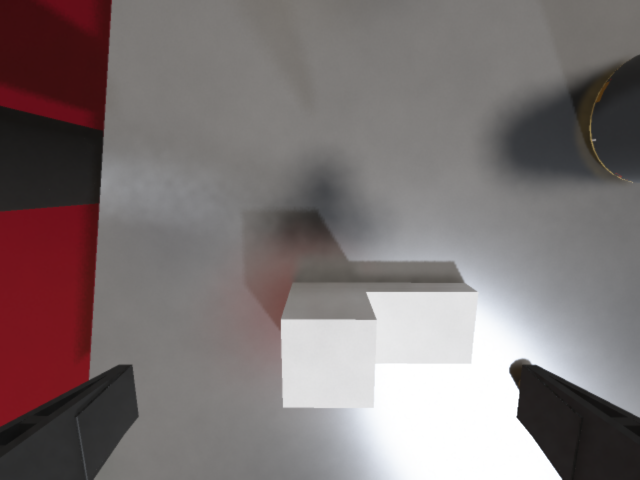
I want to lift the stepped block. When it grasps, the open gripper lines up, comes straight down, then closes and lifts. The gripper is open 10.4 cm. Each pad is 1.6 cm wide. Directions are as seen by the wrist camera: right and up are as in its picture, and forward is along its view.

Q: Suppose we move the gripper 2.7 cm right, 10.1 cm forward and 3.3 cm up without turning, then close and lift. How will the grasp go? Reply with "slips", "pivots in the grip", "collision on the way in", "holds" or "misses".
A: misses

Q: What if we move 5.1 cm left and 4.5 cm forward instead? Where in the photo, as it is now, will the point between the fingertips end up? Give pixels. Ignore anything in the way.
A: [200, 339]

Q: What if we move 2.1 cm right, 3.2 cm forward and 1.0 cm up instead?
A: [380, 322]

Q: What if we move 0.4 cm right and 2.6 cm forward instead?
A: [334, 355]
